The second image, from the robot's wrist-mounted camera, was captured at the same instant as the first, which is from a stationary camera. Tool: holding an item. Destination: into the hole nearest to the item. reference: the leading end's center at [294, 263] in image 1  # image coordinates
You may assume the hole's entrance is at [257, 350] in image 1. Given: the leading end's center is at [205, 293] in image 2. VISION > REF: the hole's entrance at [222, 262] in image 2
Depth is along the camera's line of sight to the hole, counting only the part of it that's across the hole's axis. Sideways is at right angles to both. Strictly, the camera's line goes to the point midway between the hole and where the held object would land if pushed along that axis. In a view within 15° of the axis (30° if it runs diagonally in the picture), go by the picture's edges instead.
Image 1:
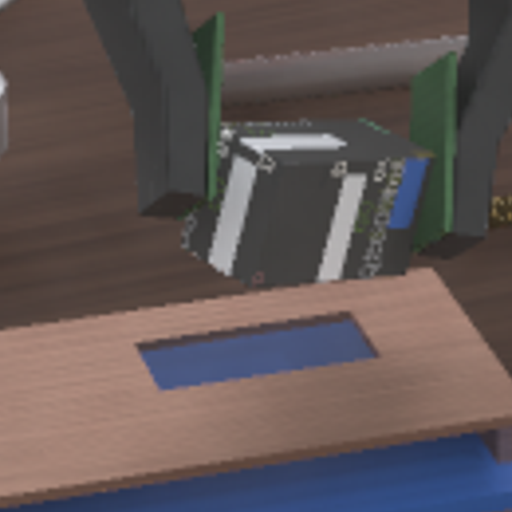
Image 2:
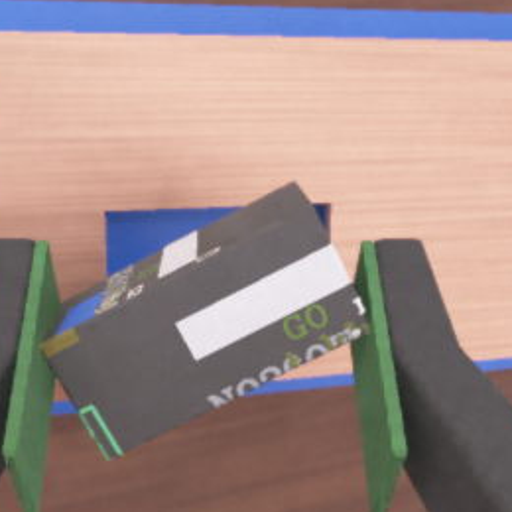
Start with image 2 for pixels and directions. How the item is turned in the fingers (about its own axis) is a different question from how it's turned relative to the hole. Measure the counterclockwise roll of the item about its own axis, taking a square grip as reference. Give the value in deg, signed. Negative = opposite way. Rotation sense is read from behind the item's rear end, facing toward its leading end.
28
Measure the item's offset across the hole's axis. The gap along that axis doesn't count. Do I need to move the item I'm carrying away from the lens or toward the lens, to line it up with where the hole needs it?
I need to move it away from the lens.
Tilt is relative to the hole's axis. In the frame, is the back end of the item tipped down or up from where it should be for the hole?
down
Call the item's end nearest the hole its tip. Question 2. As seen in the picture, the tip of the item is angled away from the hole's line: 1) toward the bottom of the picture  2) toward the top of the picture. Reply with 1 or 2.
2
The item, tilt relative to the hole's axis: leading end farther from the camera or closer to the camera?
Farther
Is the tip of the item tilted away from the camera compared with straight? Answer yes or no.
yes
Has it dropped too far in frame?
Yes
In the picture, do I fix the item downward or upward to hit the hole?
Fix it upward in the picture.
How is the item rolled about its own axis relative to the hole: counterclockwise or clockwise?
Counterclockwise
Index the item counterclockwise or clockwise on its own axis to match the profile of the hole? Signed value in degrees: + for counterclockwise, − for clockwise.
-28
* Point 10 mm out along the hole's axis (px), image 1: [255, 295]
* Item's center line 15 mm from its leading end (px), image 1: [316, 177]
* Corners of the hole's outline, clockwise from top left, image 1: [133, 342], [350, 310], [381, 357], [159, 391]
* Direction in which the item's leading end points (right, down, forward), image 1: [-0.25, 0.93, 0.26]
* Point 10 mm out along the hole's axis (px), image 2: [243, 272]
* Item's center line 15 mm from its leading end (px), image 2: [205, 323]
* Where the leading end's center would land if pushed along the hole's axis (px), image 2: [179, 277]
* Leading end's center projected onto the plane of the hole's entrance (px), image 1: [296, 338]
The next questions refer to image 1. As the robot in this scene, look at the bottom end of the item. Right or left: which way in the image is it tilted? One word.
left
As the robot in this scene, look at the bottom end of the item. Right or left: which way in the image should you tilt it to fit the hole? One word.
right
